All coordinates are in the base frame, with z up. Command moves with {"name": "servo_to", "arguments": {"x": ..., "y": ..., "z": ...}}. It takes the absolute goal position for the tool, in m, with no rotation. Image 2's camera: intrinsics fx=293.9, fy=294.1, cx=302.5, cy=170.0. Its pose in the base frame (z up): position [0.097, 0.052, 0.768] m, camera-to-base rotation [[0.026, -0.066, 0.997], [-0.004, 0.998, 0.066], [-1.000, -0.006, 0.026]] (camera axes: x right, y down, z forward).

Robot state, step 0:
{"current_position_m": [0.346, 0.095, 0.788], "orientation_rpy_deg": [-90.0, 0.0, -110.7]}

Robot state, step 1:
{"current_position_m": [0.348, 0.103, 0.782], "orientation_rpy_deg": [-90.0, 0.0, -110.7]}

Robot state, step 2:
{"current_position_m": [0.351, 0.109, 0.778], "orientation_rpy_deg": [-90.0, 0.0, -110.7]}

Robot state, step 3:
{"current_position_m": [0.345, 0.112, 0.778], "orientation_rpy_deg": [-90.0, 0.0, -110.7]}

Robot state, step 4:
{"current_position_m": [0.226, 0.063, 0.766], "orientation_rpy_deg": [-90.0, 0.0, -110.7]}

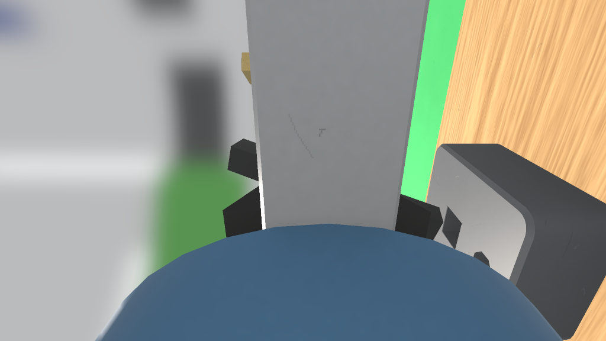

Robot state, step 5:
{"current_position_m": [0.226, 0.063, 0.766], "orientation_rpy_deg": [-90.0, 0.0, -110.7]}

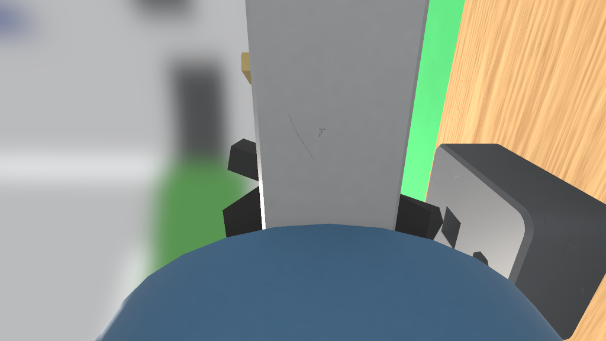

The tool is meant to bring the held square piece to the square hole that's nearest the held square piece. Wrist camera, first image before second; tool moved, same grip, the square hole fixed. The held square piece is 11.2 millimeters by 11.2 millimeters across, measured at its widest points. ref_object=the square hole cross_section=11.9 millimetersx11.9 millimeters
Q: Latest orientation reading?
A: [-90.0, 0.0, -110.7]
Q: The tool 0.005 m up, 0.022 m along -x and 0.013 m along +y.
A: {"name": "servo_to", "arguments": {"x": 0.204, "y": 0.076, "z": 0.771}}
